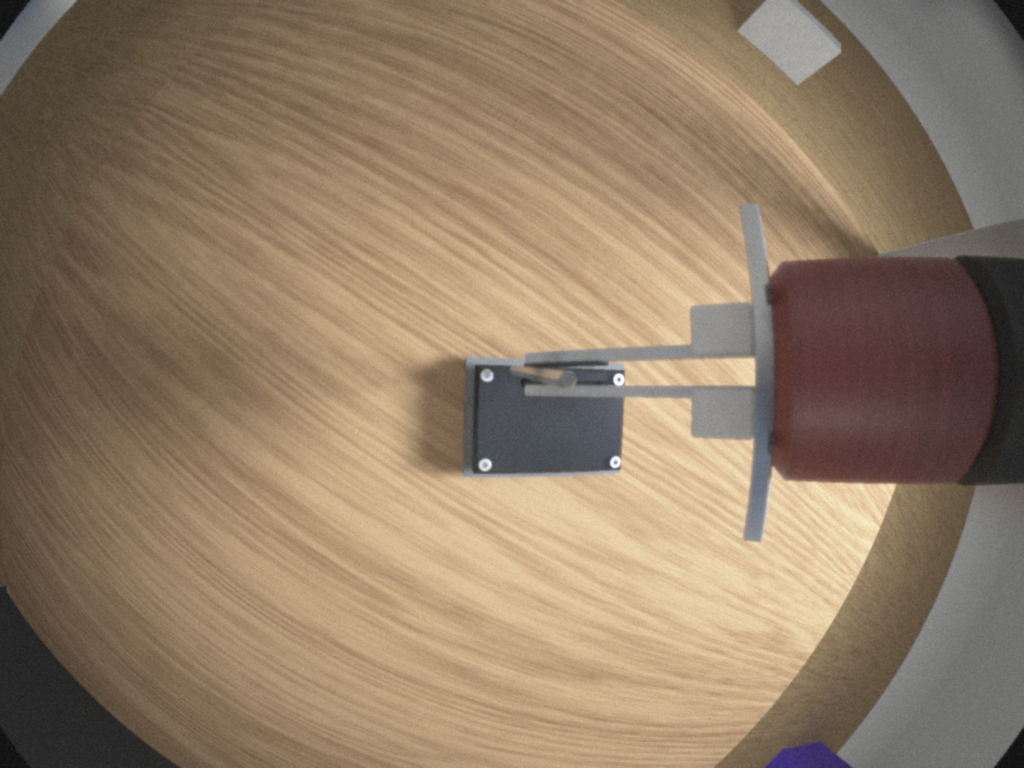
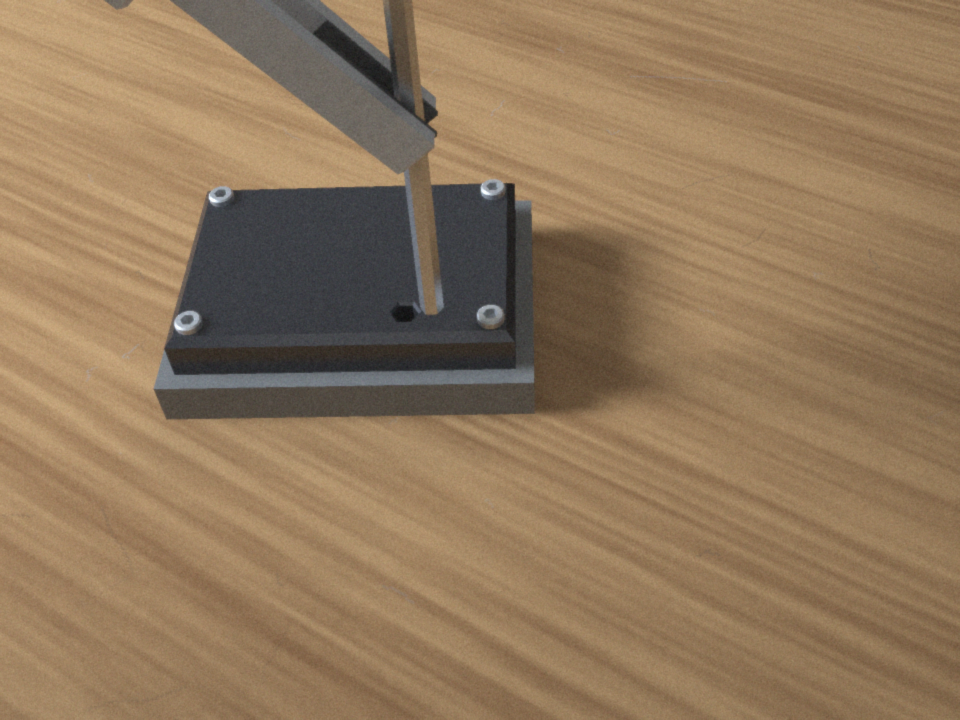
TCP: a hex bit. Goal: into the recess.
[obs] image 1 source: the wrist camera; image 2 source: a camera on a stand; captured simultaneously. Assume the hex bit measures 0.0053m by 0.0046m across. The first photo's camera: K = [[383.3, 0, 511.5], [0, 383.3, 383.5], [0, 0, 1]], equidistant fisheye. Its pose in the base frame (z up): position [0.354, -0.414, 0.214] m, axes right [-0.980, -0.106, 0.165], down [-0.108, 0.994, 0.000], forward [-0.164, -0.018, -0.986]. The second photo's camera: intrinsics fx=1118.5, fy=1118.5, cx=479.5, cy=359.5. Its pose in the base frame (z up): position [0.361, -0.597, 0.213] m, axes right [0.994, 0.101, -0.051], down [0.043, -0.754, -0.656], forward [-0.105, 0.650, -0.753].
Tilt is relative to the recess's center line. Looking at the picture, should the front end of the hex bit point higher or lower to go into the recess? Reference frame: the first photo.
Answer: lower
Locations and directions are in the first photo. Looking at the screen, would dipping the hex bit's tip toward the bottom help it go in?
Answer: Yes
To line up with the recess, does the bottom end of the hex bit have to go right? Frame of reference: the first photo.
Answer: Yes
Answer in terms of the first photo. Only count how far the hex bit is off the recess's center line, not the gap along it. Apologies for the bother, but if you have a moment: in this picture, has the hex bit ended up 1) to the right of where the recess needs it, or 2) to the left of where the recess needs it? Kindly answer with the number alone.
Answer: 2
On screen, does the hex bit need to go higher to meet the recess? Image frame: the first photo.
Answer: No
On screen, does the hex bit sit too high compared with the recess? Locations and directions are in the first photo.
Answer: Yes
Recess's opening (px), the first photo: (525,382)
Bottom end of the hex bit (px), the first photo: (514,369)
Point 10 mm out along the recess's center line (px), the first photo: (530,382)
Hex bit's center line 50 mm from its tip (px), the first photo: (538,374)
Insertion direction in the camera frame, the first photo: [-0.17, 0.00, 0.99]
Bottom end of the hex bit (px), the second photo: (432,308)
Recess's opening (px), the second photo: (405,311)
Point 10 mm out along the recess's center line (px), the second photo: (400,281)
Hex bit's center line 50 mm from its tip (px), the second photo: (410,119)
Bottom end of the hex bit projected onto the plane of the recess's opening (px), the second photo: (434,329)
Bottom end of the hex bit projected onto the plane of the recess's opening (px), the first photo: (512,370)
